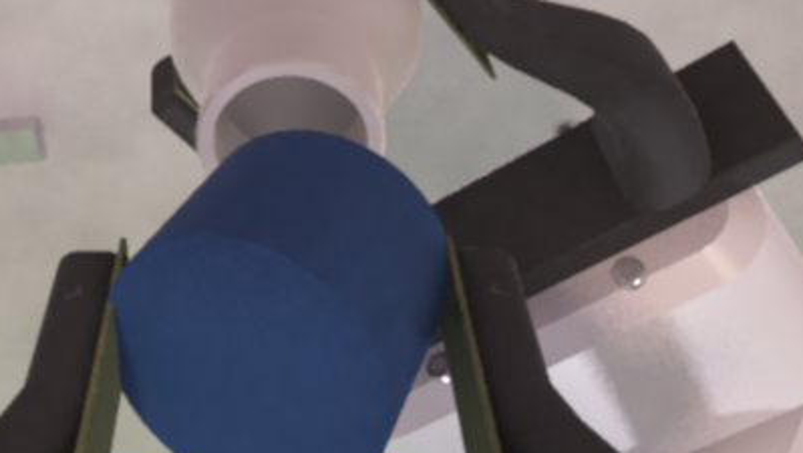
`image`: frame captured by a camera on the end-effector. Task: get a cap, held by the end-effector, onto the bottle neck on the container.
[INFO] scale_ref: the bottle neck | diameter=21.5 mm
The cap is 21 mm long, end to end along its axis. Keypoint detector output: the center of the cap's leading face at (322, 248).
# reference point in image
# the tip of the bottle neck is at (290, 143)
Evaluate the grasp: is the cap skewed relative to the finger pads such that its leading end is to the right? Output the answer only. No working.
Yes
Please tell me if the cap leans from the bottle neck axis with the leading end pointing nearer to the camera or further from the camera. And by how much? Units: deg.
Further, 5°
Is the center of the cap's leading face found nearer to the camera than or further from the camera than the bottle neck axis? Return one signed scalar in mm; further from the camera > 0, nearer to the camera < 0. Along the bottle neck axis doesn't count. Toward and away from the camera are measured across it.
4.2
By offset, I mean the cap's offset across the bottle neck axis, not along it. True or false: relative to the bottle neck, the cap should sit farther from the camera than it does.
False
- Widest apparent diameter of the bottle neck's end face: 183 px
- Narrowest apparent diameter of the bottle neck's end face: 153 px
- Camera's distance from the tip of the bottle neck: 12.0 cm
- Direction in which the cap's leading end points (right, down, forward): [0.39, -0.35, 0.85]
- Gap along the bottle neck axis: 13.2 mm
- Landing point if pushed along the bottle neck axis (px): (322, 175)
